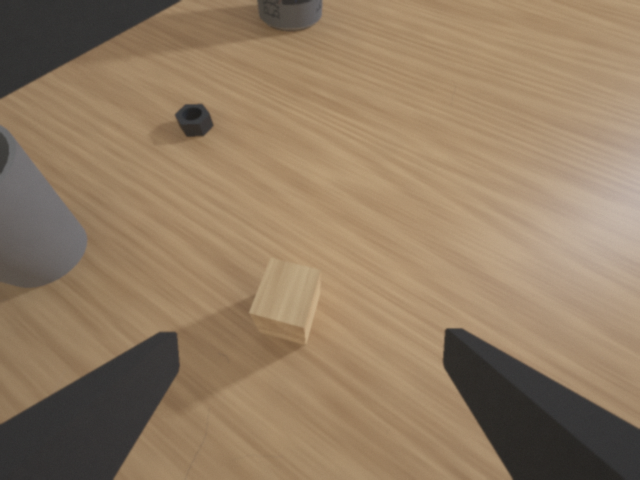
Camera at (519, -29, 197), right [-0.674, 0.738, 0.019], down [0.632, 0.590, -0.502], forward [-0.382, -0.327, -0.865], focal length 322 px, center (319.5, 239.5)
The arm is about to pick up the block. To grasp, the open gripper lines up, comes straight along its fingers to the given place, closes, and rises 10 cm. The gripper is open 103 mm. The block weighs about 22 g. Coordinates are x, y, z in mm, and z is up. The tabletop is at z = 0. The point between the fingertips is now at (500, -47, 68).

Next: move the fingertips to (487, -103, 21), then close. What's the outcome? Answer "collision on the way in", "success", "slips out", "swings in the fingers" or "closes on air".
success
